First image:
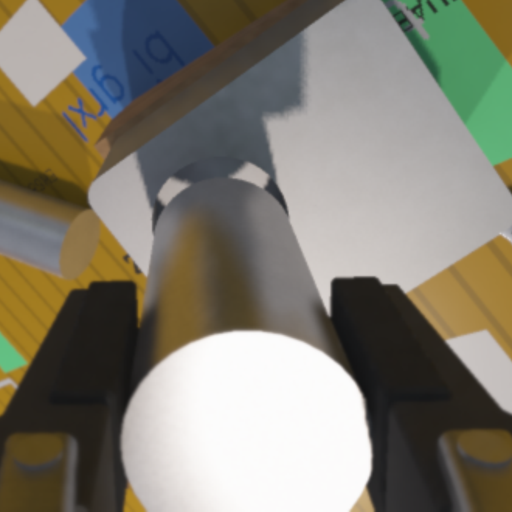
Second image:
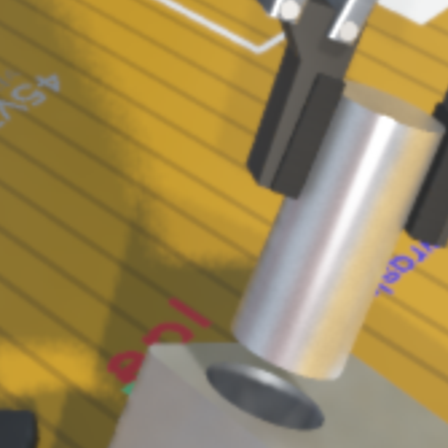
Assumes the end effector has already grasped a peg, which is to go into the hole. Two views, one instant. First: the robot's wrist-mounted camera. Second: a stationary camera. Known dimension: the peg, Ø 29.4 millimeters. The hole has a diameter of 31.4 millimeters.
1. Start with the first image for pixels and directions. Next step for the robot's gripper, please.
It's lined up and straight, so guide it straight in.
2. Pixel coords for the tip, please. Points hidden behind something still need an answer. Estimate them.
[223, 244]
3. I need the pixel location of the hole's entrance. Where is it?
[220, 223]
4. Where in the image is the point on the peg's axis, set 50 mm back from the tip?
[238, 375]
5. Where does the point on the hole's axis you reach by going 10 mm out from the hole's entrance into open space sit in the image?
[221, 239]
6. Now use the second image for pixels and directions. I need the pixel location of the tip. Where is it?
[285, 347]
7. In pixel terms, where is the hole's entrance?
[264, 395]
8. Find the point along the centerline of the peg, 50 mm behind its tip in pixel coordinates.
[363, 163]
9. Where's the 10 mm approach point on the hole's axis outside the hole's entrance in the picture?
[280, 359]
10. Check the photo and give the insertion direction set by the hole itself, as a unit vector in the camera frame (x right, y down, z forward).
[-0.36, 0.92, 0.15]
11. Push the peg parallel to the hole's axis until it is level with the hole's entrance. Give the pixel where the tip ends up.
[265, 395]
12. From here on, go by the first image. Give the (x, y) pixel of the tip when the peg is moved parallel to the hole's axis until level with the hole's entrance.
[221, 223]
